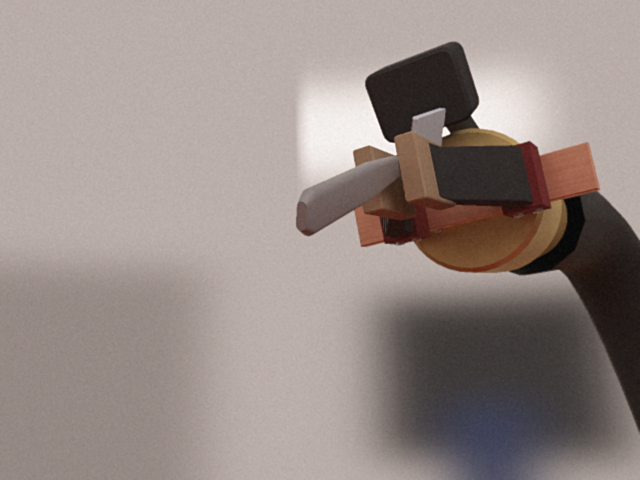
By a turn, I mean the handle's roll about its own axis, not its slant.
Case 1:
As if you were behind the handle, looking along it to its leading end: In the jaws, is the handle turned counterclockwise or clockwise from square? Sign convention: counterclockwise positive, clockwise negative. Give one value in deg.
24
